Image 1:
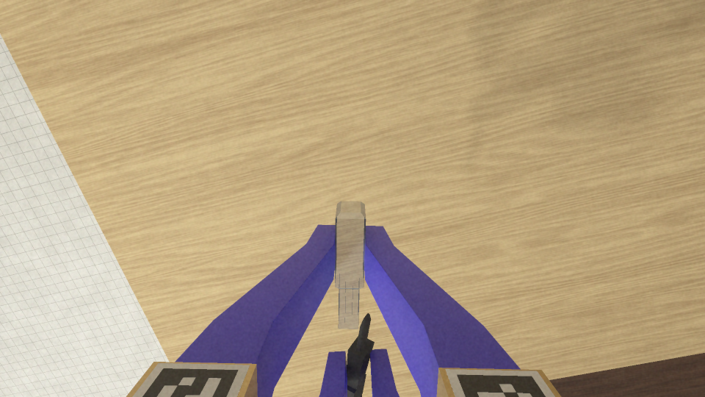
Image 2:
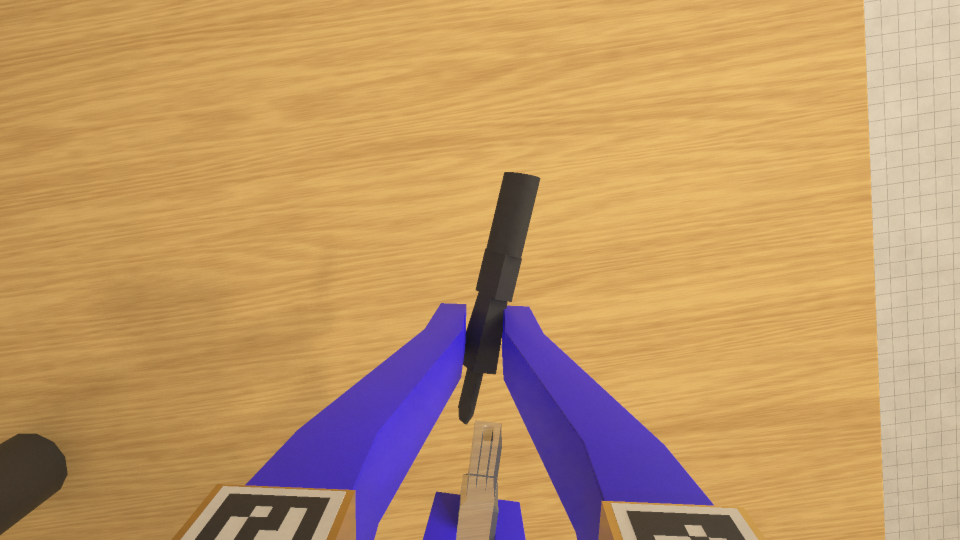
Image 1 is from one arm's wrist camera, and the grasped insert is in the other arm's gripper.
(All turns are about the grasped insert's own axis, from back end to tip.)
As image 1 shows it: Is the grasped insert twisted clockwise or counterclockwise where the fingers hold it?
Clockwise
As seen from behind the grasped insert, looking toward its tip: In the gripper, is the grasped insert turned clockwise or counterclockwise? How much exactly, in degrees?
Counterclockwise, 28°
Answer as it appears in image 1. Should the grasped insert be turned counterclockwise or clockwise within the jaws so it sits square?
Counterclockwise
